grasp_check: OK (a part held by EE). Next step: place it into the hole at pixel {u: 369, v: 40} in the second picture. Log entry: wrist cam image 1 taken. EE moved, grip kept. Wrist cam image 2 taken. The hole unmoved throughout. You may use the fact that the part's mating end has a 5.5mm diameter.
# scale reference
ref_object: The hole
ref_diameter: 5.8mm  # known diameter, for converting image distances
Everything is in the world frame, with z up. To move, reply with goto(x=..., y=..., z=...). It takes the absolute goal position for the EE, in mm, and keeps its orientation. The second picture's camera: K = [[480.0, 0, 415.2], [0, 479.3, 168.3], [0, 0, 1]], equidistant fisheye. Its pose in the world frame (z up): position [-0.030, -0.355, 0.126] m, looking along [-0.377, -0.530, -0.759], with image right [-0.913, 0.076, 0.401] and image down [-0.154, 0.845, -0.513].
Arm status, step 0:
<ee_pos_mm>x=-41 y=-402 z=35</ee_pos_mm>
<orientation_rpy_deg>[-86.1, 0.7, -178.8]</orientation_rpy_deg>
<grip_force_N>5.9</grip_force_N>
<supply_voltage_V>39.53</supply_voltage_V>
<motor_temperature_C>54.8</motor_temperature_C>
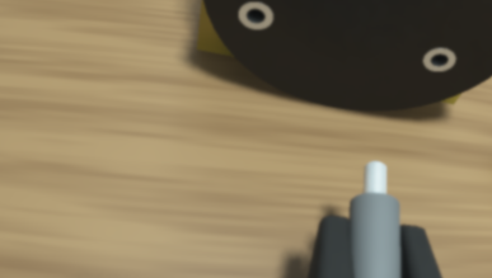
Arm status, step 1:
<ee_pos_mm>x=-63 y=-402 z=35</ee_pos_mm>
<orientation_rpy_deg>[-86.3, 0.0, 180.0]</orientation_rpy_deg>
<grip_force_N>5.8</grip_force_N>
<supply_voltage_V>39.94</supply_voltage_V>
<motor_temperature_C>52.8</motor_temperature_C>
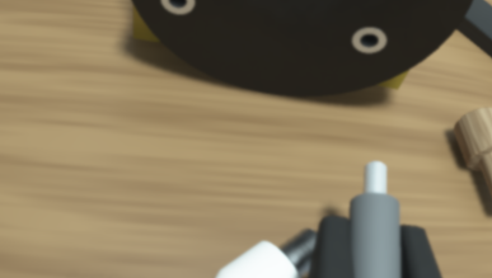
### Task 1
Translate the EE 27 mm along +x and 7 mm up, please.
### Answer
goto(x=-36, y=-402, z=42)

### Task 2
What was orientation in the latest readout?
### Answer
[-86.3, 0.0, 180.0]

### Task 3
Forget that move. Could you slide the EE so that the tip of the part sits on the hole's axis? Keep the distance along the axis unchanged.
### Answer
goto(x=-62, y=-402, z=35)
